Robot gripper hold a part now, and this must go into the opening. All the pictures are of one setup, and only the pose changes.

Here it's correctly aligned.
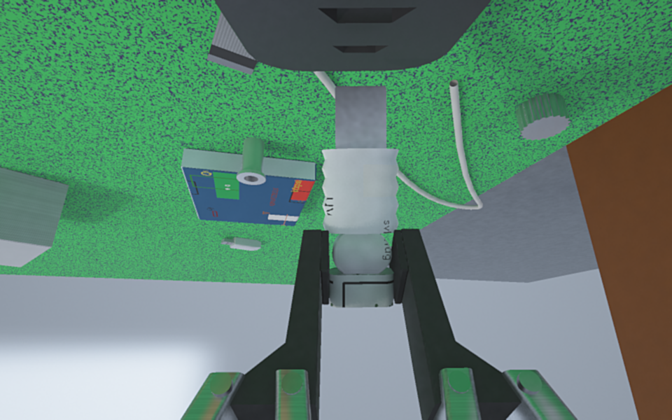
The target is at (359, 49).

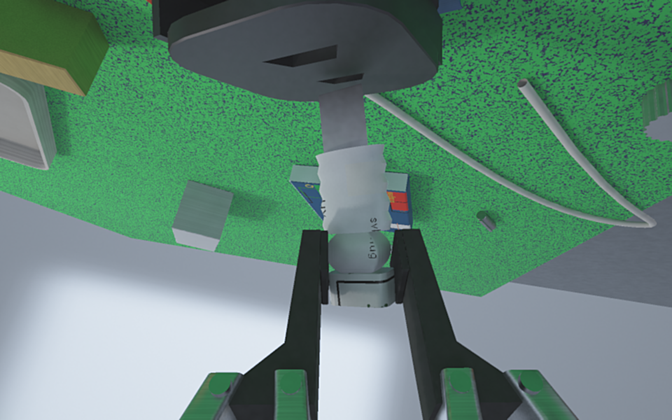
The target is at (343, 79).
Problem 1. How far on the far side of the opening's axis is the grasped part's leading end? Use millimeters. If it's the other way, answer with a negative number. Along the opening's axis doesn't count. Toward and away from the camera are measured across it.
0.2
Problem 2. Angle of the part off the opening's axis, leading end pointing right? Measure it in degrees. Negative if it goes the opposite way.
-5

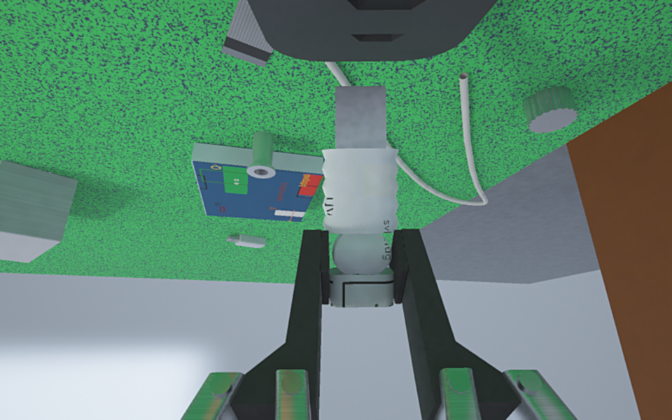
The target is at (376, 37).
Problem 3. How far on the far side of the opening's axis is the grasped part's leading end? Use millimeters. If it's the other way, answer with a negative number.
-2.9
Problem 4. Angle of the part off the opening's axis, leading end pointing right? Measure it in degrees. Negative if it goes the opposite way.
0

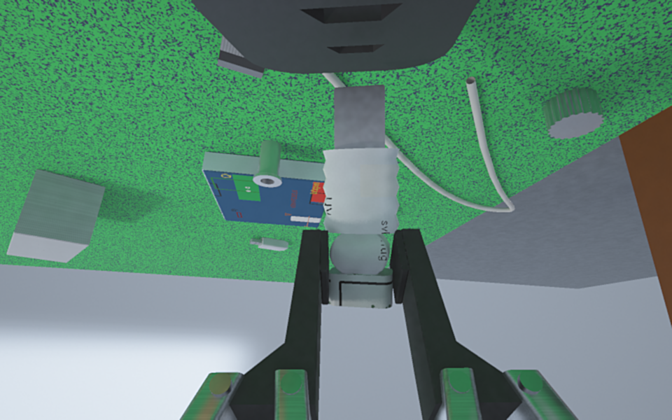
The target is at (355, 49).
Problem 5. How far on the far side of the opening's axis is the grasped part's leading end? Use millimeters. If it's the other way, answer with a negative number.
4.3
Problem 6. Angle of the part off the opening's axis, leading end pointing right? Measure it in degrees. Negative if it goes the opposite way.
0

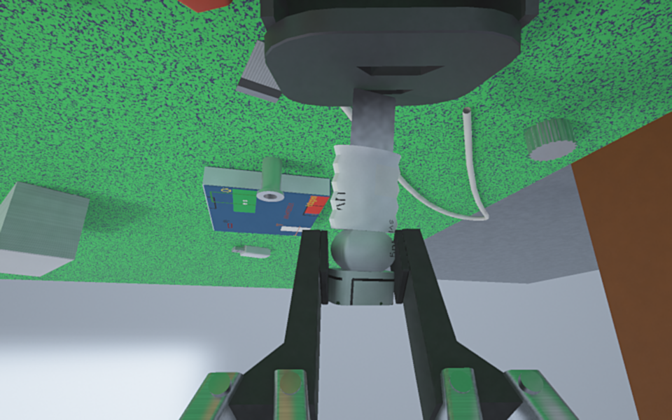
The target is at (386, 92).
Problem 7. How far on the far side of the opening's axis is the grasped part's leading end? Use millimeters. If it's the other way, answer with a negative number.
-2.0
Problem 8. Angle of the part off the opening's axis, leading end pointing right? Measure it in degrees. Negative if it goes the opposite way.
3

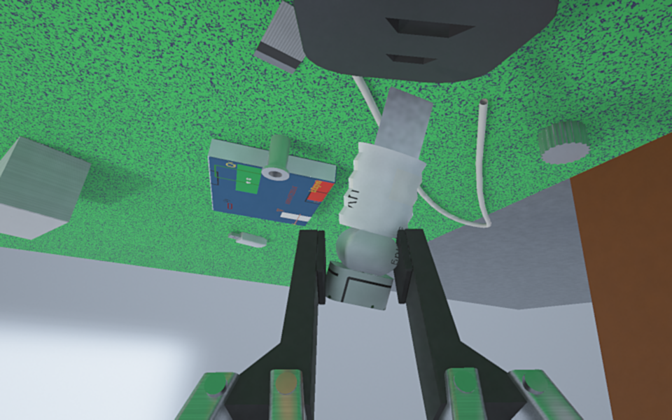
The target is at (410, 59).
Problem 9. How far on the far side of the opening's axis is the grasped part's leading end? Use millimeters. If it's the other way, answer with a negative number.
-3.4
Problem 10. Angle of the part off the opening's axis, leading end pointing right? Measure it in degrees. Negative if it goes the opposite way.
9

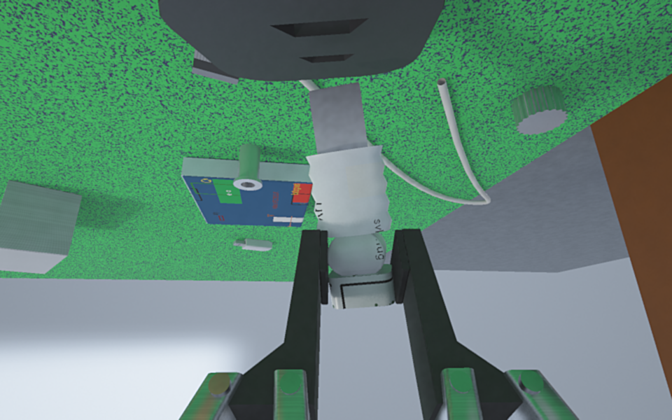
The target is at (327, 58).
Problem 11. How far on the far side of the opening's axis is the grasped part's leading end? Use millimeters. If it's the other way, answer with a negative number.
-1.8
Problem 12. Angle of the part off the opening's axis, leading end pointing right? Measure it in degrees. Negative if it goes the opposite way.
-5

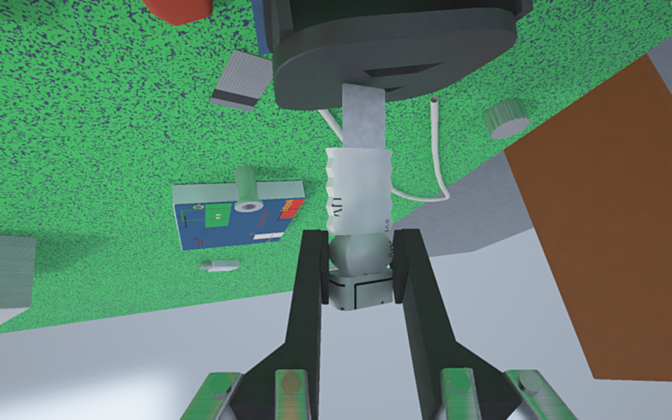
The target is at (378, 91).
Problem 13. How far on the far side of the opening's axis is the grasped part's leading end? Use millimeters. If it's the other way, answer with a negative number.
-13.4
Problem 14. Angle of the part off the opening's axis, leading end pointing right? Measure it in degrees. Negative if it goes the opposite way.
7
